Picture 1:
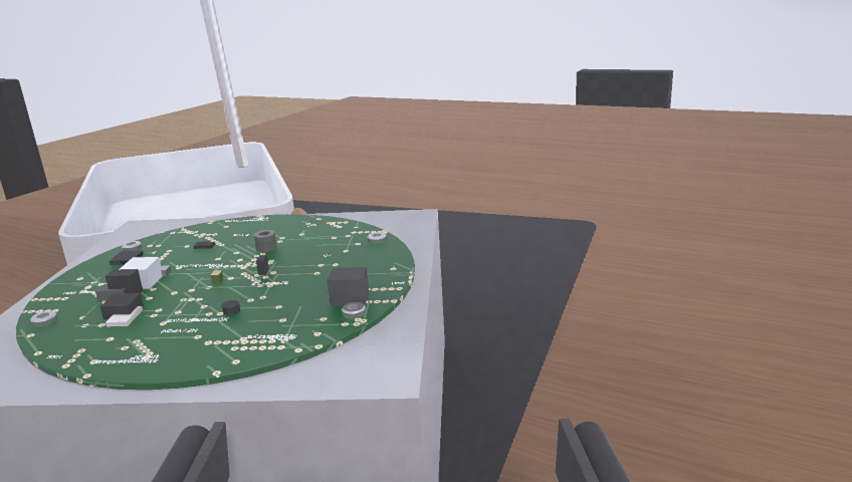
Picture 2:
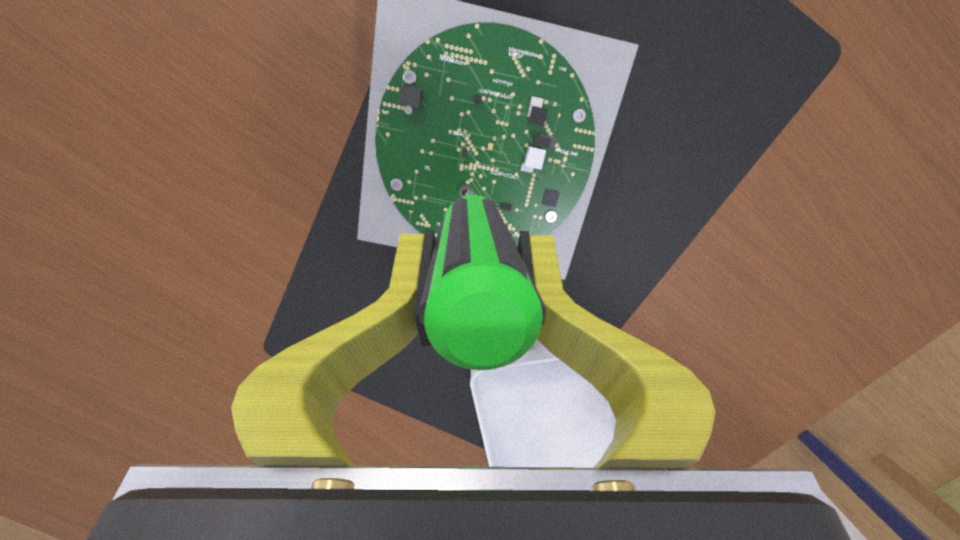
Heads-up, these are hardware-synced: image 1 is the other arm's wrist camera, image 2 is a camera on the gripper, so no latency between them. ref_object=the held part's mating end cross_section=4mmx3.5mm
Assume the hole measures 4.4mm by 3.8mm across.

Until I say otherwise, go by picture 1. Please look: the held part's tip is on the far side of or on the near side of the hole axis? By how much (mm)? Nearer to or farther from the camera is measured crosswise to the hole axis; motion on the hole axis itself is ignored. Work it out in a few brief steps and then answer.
Tip at (242, 166), hole at (264, 233)
Gap along the axis ≈ 26.0 mm
Pushed straight in, it lands at (254, 238)
Its miss has a component of 3.0 px to the near side
Scale that way ≈ 0.95 px/mm
Offset = 3.0 / 0.95 = 3.2 mm
Final answer: near side, 3.2 mm
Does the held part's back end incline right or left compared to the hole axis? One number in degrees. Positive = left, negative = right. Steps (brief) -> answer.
Tip at (242, 166)
30 mm back along its center line: (223, 76)
If it were straight, that would be at (227, 75)
The difference has a component of 4.8 px left
At about 3.23 px/mm, that's 4.8 / 3.23 = 1.5 mm
Its back end leans asin(1.5 / 30) = 3° that way, so its tip points right
Final answer: 3
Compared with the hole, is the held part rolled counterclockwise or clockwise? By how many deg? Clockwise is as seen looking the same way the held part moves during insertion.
Unclear from this view: probably between 3 degrees clockwise and 30 degrees counterclockwise. I'd look again from closer, or from another side.
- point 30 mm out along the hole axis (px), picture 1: (251, 151)
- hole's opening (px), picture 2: (465, 192)
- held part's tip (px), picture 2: (469, 193)
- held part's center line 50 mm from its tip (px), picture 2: (472, 215)
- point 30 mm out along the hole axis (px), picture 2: (463, 202)
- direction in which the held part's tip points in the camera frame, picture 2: [-0.04, -0.35, 0.93]
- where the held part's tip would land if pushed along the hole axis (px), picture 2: (471, 186)
